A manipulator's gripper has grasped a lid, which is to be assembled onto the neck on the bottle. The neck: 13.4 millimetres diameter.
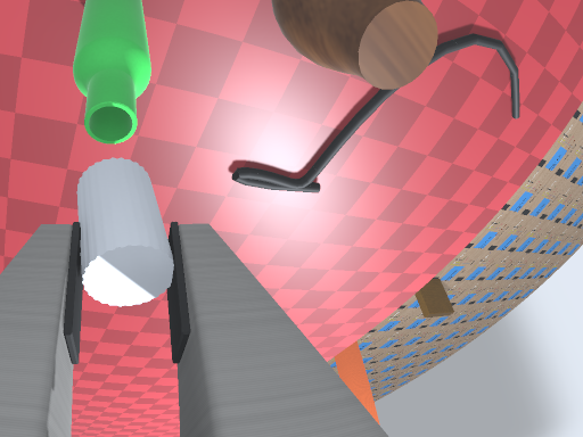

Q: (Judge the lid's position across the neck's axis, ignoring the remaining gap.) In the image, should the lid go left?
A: Yes
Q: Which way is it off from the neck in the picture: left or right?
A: Right
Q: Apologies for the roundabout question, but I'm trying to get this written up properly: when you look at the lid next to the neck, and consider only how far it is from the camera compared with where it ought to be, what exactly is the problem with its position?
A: It's too far from the camera
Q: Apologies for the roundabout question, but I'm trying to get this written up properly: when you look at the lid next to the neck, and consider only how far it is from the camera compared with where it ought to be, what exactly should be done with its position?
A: Move it closer to the camera
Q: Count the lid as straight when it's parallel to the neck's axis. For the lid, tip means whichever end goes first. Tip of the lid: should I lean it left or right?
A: Right.
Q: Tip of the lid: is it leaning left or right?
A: Left.
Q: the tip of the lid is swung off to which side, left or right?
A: left
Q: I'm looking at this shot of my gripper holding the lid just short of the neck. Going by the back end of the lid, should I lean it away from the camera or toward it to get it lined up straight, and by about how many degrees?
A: Away from the camera, 8°
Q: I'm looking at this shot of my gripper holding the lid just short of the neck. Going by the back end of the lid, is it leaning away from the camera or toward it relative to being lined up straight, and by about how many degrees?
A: Toward the camera, 8°
